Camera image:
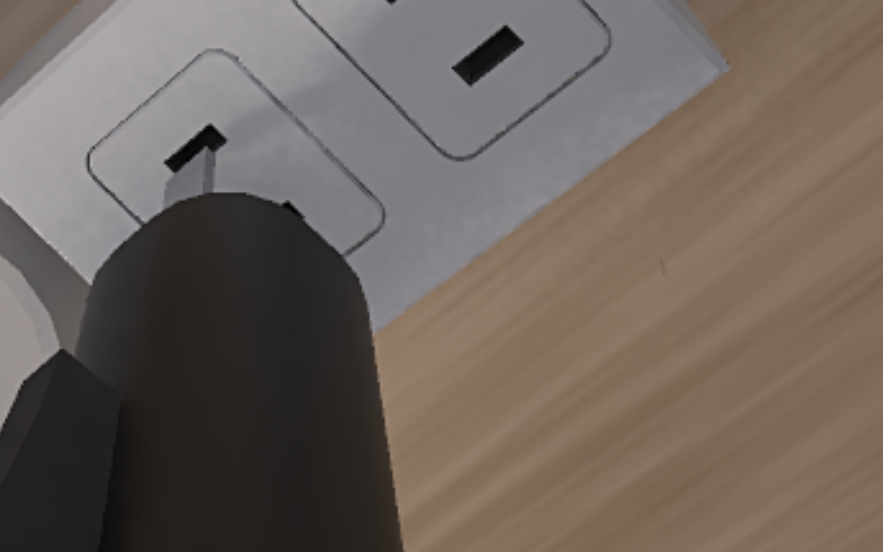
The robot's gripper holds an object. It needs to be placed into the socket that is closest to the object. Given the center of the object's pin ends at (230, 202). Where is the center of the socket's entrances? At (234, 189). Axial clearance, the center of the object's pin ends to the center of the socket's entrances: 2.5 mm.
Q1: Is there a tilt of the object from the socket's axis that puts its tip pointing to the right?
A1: no
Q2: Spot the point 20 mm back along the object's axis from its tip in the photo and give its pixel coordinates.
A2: (226, 325)
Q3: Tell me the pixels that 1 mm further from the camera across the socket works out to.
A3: 7.8
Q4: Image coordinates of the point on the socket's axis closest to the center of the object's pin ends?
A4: (231, 202)
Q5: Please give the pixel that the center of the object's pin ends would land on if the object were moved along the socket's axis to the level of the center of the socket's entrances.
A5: (233, 190)
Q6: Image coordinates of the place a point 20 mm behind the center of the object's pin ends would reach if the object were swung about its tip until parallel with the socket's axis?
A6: (202, 321)
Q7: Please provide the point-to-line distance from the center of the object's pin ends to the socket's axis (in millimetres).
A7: 0.1
